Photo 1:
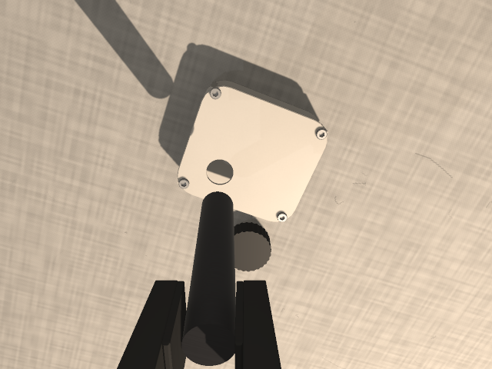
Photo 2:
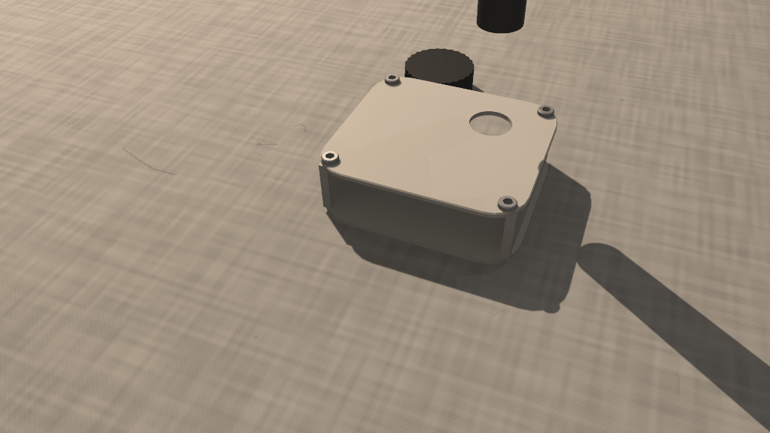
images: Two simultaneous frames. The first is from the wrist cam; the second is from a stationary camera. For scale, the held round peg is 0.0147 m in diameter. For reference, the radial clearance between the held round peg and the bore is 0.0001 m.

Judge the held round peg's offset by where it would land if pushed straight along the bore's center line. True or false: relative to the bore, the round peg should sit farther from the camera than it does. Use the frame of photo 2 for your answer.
False

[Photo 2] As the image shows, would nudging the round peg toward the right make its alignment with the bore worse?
No
